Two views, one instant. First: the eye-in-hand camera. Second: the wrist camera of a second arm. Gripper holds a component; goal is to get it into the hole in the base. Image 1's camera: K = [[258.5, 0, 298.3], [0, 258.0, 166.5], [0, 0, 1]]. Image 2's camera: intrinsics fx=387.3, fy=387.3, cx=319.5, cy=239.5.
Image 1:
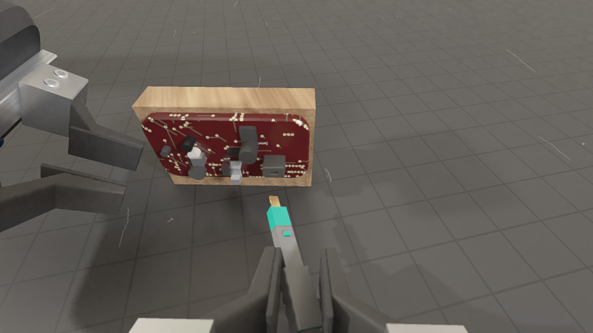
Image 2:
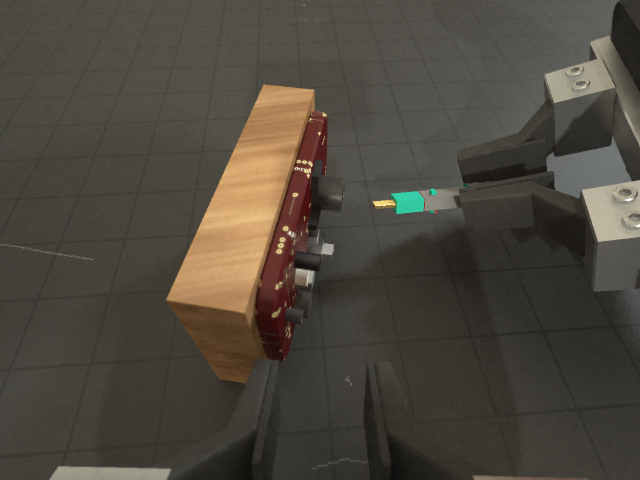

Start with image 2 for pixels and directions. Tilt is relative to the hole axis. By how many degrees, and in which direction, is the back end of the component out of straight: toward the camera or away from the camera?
11.2°, away from the camera
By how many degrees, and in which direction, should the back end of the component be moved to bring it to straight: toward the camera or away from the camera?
11.2°, toward the camera
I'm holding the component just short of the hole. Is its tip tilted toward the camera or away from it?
Toward the camera.
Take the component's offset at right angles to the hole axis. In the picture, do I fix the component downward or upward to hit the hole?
Fix it upward in the picture.
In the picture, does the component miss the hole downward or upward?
It misses downward in the picture.
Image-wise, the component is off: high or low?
Low
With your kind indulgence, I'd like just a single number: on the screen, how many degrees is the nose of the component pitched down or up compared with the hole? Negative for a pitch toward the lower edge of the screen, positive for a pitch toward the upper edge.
-12.7°
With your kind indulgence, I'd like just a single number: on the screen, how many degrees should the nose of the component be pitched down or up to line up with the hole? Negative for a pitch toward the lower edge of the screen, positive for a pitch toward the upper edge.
+12.7°
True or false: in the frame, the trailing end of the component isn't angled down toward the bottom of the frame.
True
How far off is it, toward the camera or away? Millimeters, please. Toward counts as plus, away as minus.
-3.0 mm
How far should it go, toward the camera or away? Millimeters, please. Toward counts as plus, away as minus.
+3.0 mm
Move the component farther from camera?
No
